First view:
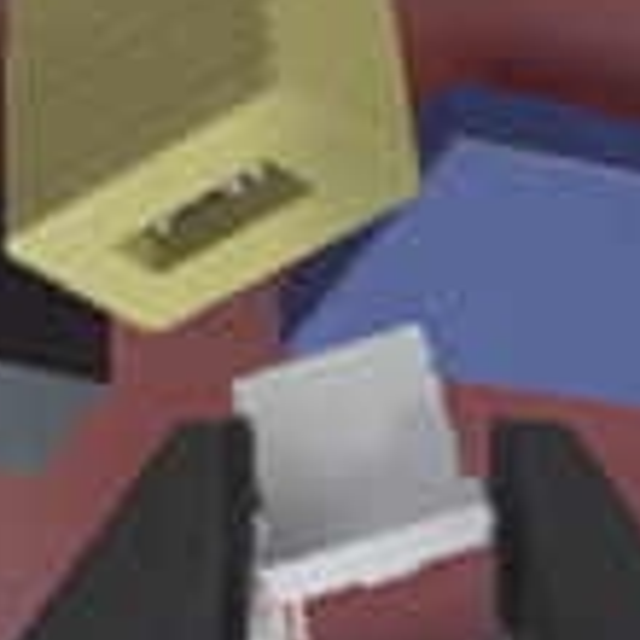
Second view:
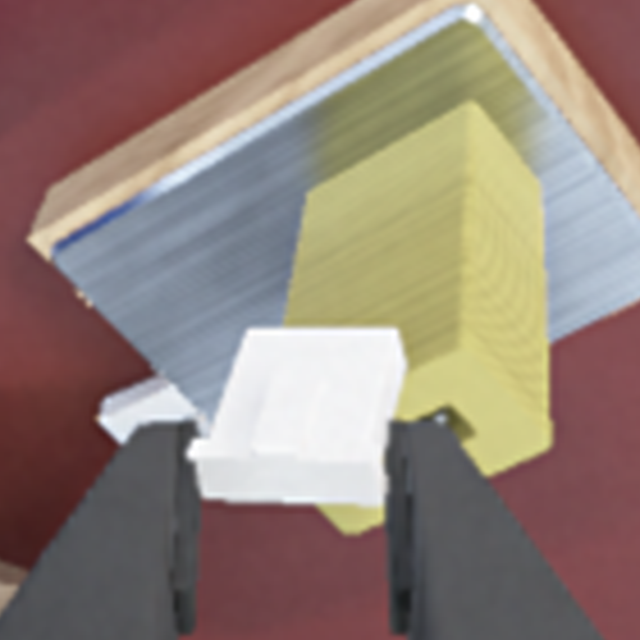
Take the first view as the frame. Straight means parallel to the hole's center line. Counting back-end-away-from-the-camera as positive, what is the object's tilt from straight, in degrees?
-4 degrees
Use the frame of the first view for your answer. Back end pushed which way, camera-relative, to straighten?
Away from the camera.
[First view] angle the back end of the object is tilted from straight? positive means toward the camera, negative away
+4°
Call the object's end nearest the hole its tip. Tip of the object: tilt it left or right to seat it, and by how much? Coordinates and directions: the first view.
Right by 7°
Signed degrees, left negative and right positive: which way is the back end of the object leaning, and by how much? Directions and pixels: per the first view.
+7°
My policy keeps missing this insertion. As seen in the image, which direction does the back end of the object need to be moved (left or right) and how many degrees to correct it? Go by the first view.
Left, 7 degrees
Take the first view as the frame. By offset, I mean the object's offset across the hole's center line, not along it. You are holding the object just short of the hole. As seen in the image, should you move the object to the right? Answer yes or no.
No
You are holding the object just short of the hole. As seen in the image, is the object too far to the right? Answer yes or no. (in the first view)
Yes
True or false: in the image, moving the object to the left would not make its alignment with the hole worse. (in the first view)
True
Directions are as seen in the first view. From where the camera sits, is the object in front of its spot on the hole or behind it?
behind
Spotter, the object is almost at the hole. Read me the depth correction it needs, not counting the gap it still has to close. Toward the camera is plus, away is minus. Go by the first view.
+14.2 mm
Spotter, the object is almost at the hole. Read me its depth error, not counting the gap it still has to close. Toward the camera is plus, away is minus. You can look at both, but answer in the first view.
-14.2 mm
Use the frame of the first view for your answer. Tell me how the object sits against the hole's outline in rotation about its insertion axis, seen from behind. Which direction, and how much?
Clockwise, 25 degrees
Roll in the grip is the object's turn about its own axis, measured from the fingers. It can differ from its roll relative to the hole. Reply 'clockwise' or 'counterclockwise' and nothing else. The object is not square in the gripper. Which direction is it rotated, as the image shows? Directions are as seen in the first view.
counterclockwise
